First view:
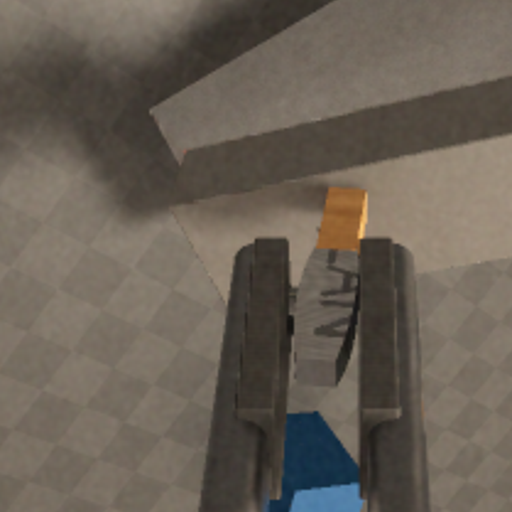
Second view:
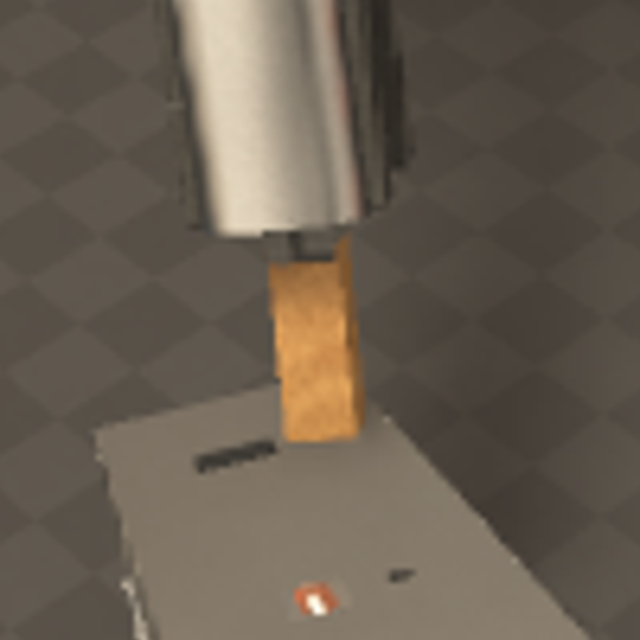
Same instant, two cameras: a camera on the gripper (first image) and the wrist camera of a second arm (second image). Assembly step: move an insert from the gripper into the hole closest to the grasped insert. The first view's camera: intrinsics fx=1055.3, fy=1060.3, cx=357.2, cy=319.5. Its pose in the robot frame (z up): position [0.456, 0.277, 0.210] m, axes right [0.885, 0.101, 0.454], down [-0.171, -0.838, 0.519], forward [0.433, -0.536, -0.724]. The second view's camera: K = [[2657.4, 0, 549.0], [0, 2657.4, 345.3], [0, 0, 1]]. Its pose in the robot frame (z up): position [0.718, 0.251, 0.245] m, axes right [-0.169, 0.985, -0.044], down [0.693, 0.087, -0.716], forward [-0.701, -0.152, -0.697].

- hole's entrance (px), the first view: (343, 239)
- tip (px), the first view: (347, 203)
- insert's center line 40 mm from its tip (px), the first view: (321, 345)
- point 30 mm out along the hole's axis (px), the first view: (328, 356)
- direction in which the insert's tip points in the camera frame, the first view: [0.10, -0.64, 0.76]
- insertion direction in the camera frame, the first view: [0.08, -0.73, 0.68]
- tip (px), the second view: (327, 432)
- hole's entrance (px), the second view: (234, 454)
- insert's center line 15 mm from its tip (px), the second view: (311, 284)
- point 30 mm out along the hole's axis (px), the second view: (166, 163)
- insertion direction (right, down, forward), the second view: [0.20, 0.96, 0.20]
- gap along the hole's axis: 0.8 mm
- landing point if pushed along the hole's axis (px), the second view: (329, 440)
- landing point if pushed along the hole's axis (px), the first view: (348, 200)
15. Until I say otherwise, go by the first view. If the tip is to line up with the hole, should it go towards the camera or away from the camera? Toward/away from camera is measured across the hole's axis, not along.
away
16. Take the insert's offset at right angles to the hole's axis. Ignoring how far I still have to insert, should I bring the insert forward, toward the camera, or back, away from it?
I should bring it back.
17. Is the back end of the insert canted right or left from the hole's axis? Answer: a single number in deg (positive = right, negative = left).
-2.0
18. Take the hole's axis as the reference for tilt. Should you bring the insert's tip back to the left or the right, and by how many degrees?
The left, 2.0°
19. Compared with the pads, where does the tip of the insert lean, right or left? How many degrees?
right, 5.7°
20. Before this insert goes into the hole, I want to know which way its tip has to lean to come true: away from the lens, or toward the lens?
Toward the lens
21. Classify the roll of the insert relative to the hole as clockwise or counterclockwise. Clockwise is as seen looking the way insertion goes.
clockwise
